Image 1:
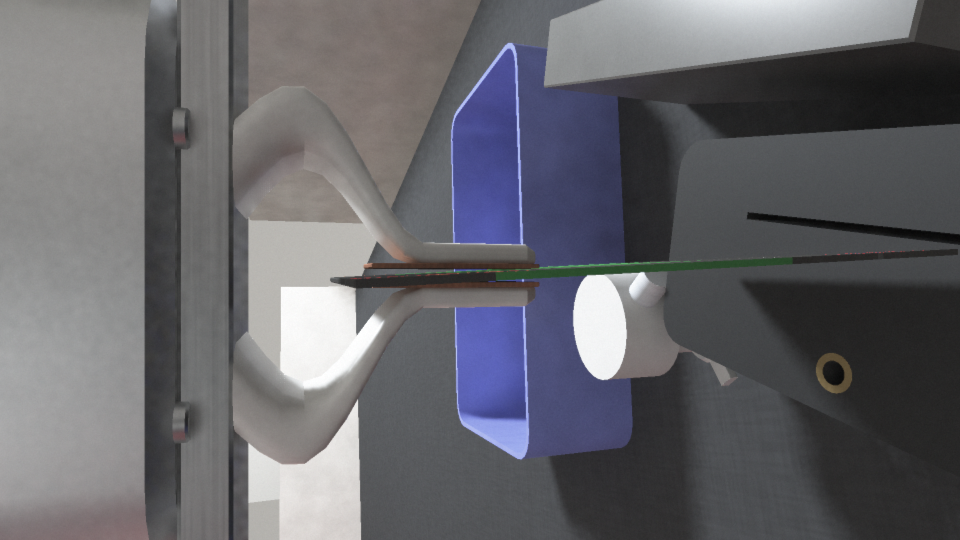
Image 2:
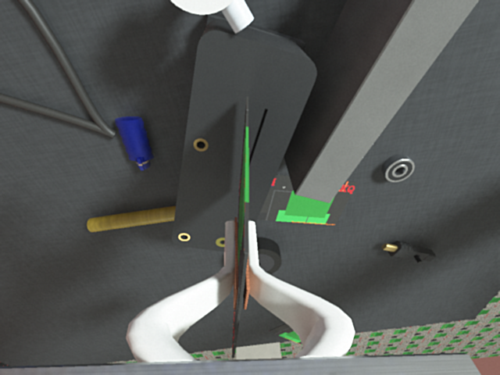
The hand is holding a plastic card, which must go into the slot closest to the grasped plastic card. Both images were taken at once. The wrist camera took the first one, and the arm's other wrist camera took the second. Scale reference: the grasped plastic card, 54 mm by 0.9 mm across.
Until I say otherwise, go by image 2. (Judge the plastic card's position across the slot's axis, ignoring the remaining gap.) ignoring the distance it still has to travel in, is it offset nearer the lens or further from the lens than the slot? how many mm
nearer the lens, 7.9 mm
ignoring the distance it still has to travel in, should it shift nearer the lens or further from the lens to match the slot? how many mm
further from the lens, 7.9 mm
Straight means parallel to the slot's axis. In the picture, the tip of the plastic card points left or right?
right
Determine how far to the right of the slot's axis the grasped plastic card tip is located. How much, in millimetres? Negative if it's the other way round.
-4.0
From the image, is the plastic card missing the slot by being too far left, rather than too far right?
Yes
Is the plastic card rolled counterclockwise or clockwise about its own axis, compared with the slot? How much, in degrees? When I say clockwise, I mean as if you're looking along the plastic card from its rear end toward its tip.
10° counterclockwise
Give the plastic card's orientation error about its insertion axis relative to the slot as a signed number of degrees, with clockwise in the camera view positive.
-10°
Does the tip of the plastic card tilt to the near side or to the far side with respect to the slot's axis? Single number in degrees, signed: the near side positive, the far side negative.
-1
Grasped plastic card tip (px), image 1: (803, 257)
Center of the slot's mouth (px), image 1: (858, 228)
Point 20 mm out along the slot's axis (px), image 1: (772, 224)
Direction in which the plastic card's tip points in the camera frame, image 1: [0.95, -0.05, 0.32]
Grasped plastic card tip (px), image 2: (243, 148)
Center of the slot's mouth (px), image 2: (251, 155)
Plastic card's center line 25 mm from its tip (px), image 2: (242, 177)
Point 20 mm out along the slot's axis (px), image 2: (253, 177)
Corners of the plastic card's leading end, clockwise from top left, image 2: (246, 99), (248, 99), (240, 187), (239, 187)
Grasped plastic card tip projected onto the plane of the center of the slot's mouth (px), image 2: (242, 143)
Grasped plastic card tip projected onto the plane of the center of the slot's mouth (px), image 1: (823, 257)
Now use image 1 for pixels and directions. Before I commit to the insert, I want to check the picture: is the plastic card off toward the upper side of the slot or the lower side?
It's off toward the lower side in the picture.
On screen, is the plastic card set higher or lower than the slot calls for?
lower
